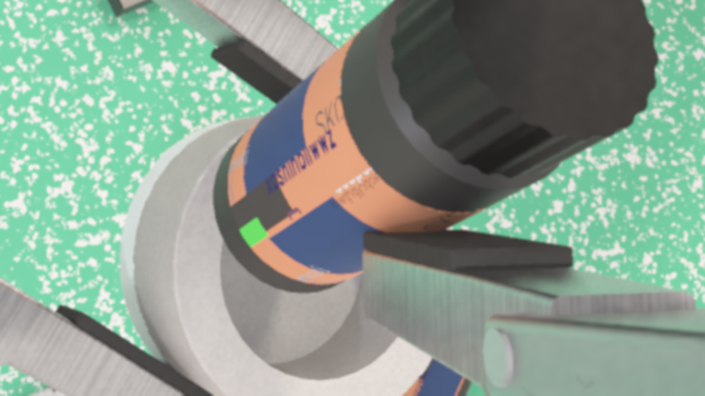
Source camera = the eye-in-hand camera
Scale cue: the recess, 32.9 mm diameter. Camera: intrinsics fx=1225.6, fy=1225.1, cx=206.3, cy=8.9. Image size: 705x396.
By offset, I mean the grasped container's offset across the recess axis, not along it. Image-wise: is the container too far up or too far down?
Too far up
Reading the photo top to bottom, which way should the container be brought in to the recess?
Toward the bottom
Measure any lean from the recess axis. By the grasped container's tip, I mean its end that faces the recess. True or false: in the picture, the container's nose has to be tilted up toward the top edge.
True
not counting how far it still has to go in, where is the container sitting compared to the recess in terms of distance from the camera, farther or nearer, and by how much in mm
nearer, 10 mm
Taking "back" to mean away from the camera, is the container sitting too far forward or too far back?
too far forward
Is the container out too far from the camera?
No
